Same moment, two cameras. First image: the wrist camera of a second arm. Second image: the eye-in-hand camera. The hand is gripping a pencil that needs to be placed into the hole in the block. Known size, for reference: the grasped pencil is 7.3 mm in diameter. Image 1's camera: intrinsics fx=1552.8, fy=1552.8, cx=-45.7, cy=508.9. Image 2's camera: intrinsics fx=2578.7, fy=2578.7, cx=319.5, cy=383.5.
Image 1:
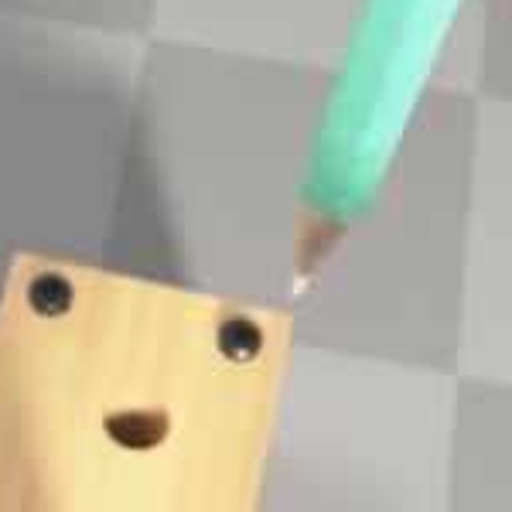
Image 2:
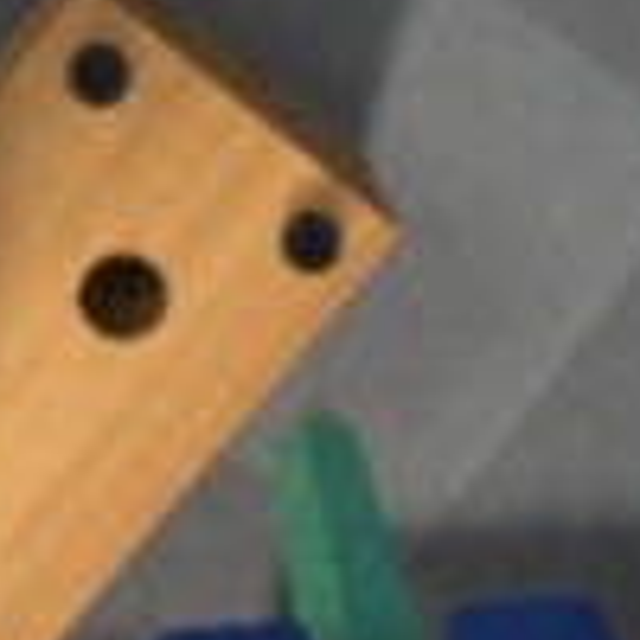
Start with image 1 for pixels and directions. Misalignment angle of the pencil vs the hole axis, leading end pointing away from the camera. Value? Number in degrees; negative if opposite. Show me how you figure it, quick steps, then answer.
Leading end at (294, 292)
30 mm back along its center line: (372, 95)
If it were straight, that would be at (372, 95)
The difference has a component of 0.0 px away from the camera
At about 8.68 px/mm, that's 0.0 / 8.68 = 0.0 mm
Its back end leans asin(0.0 / 30) = 0° that way
So: 0
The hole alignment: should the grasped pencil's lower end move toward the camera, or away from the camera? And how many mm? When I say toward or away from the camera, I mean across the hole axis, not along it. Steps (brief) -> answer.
Image 1: leading end at (294, 292), hole at (136, 421)
Image 2: leading end at (303, 393), hole at (123, 296)
Let g be the gap along the axis, d the offset away from image 1's camera, and s the offset to the right in image 1
s ≈ 11.9 mm
In image 1 it looks 17.1 mm out along the axis: 0.51 g + 0.86 d - 0.06 s = 17.1
In image 2 it looks 7.5 mm out along the axis: 0.25 g - 0.71 d + 0.66 s = 7.5
Solving: g = 21.4 mm, d = 8.0 mm
So: 8.0 mm toward
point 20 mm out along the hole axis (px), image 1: (162, 325)
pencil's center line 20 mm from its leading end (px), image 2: (321, 472)
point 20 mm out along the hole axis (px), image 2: (123, 359)
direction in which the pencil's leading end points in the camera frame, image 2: [-0.07, -0.28, 0.96]
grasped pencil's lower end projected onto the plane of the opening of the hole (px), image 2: (287, 323)
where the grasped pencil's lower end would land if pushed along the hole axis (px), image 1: (253, 397)
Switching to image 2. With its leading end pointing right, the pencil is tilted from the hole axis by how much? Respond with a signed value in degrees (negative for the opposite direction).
0
